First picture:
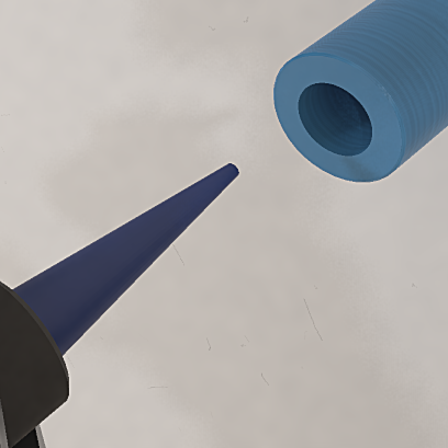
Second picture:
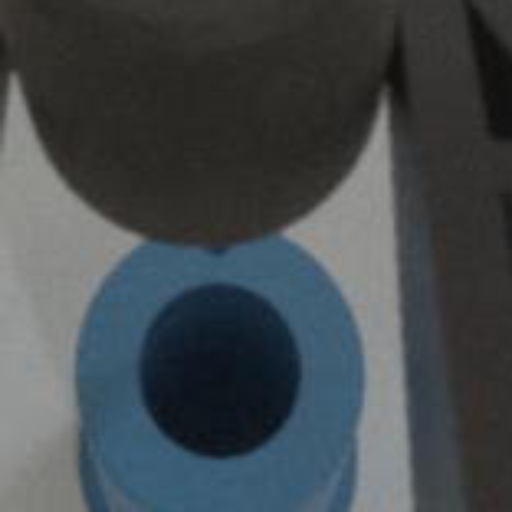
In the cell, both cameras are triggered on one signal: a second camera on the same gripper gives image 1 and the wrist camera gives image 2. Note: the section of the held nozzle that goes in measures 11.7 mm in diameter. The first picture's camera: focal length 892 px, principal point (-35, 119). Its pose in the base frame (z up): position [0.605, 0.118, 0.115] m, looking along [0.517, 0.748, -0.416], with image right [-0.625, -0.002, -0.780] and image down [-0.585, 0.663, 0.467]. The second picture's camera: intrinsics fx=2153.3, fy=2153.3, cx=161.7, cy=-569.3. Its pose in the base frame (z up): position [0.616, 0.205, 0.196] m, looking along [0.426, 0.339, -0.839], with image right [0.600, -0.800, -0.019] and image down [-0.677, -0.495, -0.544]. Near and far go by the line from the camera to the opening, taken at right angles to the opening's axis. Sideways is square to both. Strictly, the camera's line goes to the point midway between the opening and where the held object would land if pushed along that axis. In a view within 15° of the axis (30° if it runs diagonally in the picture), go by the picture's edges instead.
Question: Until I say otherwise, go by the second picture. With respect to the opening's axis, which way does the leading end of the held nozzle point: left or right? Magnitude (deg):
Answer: right, 1°
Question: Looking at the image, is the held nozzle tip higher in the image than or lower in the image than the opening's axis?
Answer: higher
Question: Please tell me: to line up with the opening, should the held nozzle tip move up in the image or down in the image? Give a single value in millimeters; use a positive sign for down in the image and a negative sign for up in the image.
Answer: 6.0
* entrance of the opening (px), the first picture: (333, 119)
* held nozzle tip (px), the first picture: (232, 169)
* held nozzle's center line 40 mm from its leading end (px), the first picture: (41, 318)
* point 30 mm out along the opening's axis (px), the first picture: (205, 217)
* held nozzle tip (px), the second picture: (217, 240)
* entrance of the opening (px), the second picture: (219, 369)
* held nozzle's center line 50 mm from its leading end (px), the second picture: (201, 30)
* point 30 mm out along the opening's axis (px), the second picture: (221, 289)
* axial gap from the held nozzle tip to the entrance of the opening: 17.2 mm
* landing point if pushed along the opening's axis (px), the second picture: (216, 288)
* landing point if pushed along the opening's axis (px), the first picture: (302, 117)
